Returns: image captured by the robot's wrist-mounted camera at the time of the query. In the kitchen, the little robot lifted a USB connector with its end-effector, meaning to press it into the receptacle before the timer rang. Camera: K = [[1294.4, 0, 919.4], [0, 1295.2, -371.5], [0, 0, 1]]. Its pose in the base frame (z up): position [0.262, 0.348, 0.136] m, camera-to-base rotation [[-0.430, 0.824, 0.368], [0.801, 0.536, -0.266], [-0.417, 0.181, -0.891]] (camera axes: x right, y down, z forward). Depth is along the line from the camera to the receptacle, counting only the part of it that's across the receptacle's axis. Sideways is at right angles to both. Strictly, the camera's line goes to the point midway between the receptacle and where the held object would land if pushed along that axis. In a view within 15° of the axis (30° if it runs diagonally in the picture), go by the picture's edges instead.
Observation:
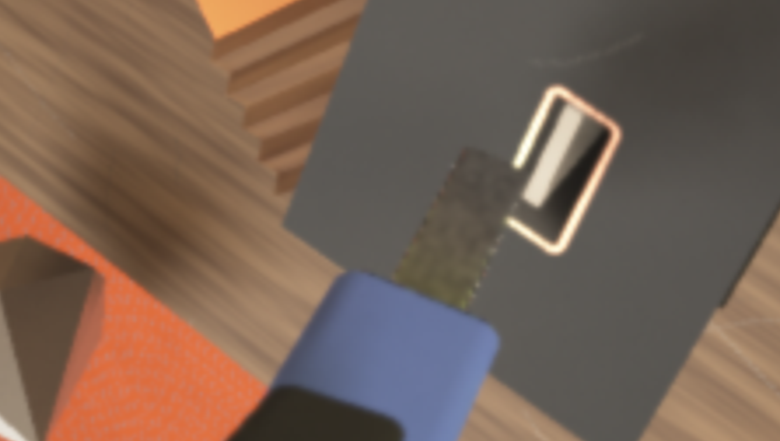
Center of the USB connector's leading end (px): (472, 218)
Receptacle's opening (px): (556, 171)
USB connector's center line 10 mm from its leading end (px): (402, 352)
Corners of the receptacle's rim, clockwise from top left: (556, 89), (616, 130), (556, 250), (499, 210)
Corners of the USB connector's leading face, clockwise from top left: (467, 142), (532, 169), (476, 290), (414, 264)
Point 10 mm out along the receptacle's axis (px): (468, 273)
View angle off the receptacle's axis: 49 degrees
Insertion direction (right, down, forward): [0.29, -0.26, 0.92]
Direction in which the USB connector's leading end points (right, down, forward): [0.09, -0.36, 0.93]
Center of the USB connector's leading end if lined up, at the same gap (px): (501, 235)
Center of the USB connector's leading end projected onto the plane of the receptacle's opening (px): (528, 155)

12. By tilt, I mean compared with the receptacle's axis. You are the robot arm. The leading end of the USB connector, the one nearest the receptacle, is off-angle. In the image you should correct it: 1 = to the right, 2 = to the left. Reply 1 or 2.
1

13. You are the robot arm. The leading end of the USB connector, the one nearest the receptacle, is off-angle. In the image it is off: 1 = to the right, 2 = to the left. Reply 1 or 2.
2

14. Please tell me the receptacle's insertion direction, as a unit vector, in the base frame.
[0.00, -0.15, -0.99]

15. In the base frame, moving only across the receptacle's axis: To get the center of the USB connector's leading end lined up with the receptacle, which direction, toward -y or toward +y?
+y

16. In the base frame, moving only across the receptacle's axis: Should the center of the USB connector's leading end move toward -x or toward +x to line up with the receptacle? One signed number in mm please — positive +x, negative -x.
-0.3

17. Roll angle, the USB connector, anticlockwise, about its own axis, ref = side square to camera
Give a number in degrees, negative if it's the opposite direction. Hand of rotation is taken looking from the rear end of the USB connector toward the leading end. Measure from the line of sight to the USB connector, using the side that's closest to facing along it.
2

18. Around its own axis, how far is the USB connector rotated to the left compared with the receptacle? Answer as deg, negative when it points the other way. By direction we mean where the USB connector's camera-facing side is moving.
0

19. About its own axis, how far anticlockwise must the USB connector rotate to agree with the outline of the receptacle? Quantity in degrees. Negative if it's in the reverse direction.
0

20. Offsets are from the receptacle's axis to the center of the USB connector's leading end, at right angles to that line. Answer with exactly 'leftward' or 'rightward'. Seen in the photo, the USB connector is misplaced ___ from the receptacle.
leftward

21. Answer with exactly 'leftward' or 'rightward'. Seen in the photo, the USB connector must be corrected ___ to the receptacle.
rightward
